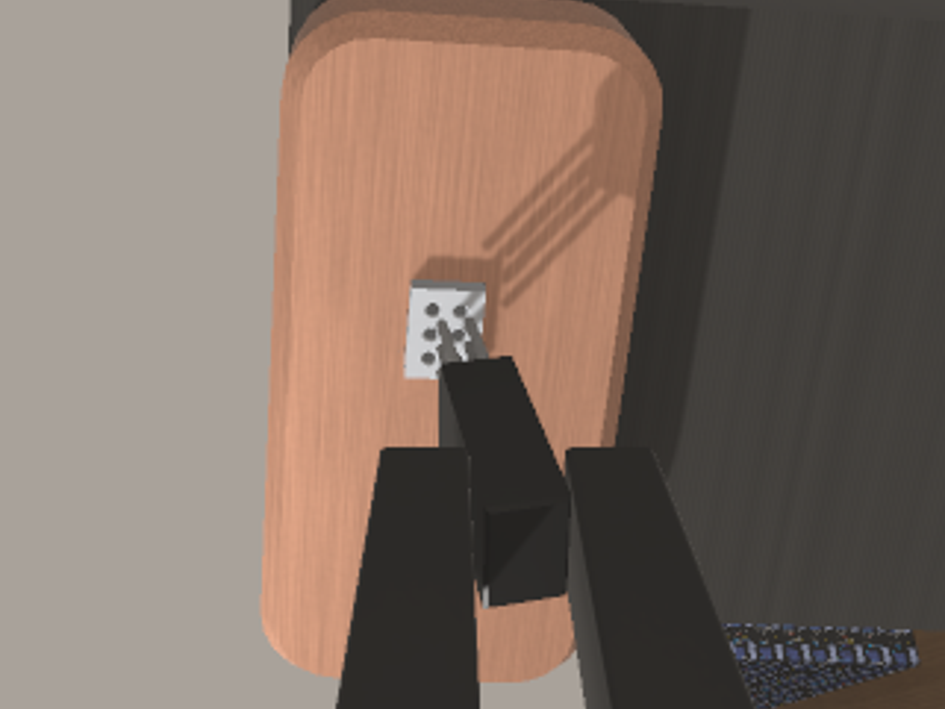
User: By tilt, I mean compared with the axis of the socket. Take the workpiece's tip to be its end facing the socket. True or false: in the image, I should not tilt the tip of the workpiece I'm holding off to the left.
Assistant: True
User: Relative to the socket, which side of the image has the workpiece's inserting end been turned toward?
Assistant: Left
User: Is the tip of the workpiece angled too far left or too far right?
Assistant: Too far left
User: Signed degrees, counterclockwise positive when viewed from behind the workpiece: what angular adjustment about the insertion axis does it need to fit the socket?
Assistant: -4
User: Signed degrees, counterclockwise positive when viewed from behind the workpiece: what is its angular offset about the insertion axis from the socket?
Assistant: +4
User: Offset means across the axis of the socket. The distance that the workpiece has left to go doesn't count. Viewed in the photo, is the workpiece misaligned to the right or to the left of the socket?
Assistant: Right
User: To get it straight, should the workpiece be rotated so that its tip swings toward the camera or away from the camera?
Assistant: Away from the camera
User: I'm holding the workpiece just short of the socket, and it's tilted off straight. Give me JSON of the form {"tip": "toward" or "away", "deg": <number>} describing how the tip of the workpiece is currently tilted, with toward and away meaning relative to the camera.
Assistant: {"tip": "toward", "deg": 2}
